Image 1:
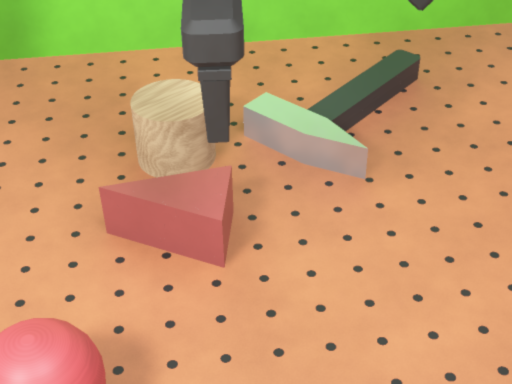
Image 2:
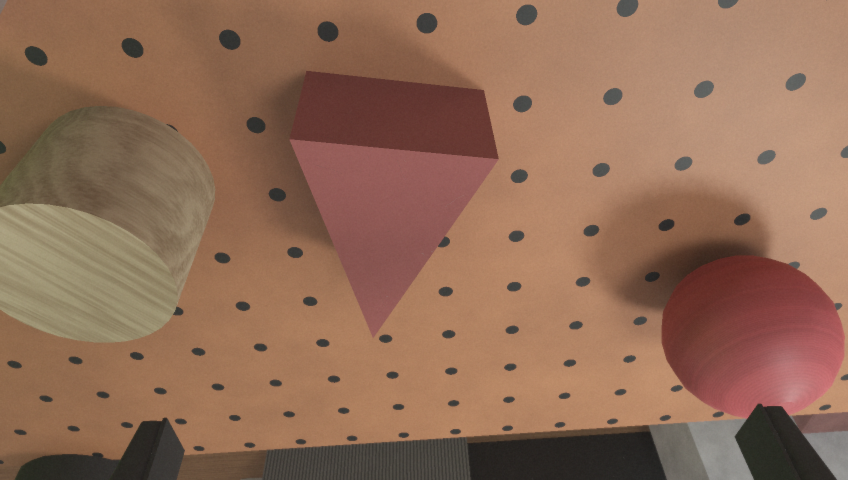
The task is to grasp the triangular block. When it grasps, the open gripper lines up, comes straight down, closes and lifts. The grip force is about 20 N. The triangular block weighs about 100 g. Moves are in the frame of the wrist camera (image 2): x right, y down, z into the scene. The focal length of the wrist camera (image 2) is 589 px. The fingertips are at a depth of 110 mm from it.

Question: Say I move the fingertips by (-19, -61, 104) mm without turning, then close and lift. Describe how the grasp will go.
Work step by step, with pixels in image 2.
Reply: Open fingertips: (246, 170) and (538, 167)
Their height above the table: 12 mm
Way in: clear.
The fingers overlap it by 30 mm from their tips.
Width at the pads: 45 mm
Once gripped, the pads press on it about 20° from head-on.
Weight: about 100 g
Center of mass: (387, 186), 1 mm horizontally from the middle of where it's gripped
The pads can hold that.
Answer: It's held firmly, and lifts cleanly.

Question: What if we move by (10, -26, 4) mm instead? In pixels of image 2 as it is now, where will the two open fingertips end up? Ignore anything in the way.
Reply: (236, 292) and (781, 282)

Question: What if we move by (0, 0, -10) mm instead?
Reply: (151, 454) and (777, 438)

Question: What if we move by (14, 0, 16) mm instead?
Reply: (277, 408) and (770, 397)

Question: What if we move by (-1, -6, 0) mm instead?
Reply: (171, 399) and (740, 386)

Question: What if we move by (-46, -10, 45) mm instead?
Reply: (73, 338) and (478, 330)
